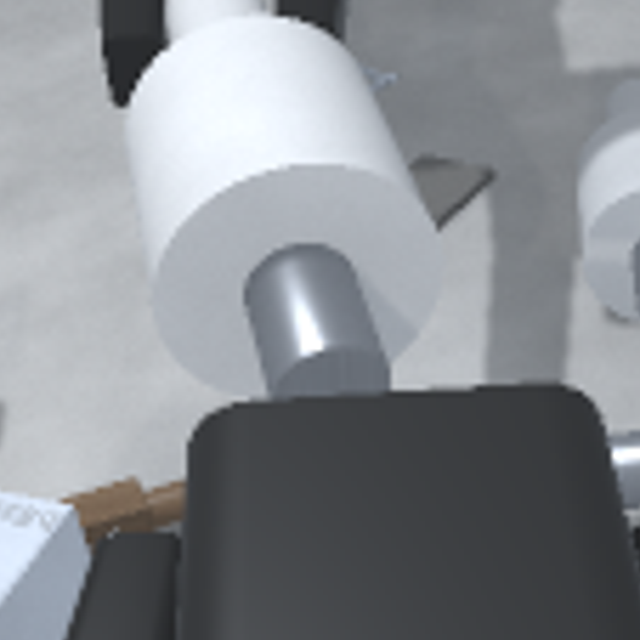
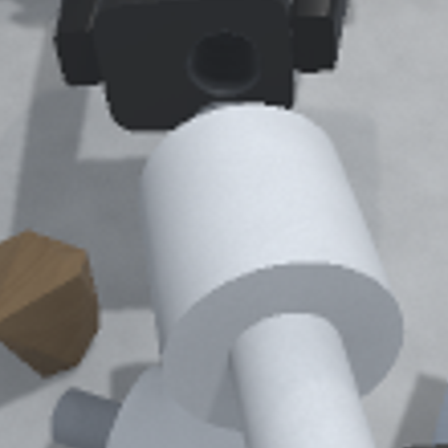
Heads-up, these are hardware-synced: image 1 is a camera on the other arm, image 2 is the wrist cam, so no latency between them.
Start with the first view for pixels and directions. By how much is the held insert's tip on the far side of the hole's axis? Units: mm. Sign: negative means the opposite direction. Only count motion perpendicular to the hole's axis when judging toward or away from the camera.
2

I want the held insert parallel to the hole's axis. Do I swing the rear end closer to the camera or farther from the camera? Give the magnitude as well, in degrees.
farther, 1 degree

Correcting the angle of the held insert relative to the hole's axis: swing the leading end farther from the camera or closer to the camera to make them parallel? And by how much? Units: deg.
closer, 1 degree

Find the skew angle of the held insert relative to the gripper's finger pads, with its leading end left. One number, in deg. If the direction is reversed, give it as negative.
-10

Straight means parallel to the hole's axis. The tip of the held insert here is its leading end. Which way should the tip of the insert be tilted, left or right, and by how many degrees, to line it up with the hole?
Left, 10 degrees

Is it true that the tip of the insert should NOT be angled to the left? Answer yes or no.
no
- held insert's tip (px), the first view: [332, 393]
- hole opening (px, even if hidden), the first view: [338, 517]
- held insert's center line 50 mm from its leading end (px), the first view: [262, 168]
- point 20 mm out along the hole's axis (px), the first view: [332, 391]
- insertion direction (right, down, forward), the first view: [0.00, 0.64, -0.77]
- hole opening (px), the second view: [224, 64]
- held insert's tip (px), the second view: [224, 130]
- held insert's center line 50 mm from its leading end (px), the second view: [271, 302]
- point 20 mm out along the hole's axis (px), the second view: [222, 117]
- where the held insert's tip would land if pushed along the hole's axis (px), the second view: [225, 71]
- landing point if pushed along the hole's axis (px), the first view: [338, 529]

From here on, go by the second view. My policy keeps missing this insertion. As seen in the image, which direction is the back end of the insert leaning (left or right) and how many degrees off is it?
Right, 10 degrees
